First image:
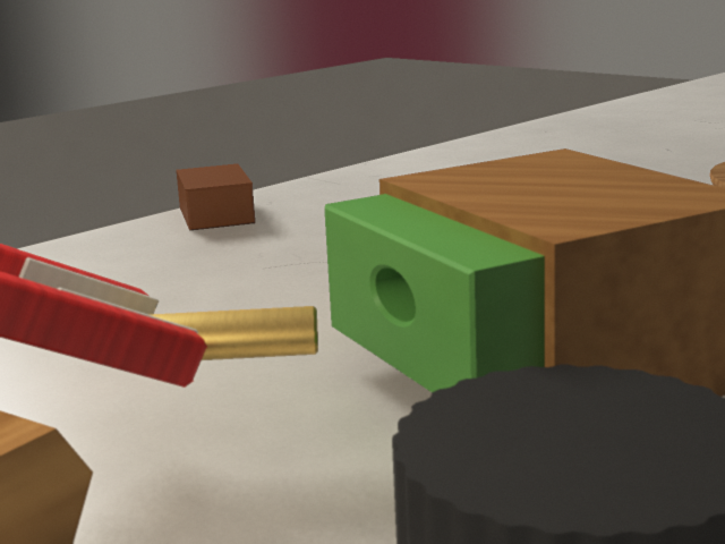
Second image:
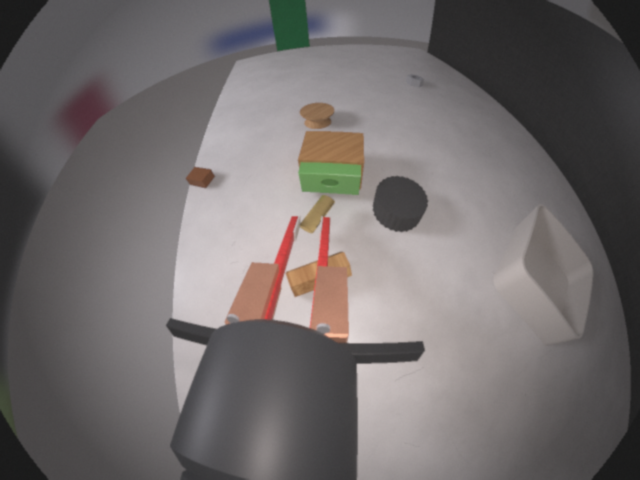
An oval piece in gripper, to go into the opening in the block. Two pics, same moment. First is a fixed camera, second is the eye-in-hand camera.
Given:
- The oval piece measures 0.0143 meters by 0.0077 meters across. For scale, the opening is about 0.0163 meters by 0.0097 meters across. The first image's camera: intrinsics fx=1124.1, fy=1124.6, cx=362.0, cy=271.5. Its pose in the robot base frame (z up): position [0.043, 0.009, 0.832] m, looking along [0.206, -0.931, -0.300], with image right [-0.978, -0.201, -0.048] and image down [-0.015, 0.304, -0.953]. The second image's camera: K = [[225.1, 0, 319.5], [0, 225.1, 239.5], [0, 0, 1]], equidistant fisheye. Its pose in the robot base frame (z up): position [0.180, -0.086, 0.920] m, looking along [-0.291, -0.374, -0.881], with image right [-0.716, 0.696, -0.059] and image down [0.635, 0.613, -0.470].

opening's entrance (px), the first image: x=391, y=295
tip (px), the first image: x=317, y=329
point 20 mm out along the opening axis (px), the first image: x=295, y=316
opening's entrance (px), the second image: x=329, y=183
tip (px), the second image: x=328, y=198
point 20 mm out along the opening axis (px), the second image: x=327, y=199
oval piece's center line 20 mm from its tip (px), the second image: x=316, y=214
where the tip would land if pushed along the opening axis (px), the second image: x=330, y=185
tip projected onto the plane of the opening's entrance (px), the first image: x=393, y=312
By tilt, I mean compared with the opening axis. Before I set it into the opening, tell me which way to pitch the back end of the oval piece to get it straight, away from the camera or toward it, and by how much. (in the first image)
Toward the camera by 23°
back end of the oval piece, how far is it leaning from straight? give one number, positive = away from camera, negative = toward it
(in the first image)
+23°
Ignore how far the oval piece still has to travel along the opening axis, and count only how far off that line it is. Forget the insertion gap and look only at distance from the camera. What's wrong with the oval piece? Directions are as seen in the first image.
Too far from the camera.
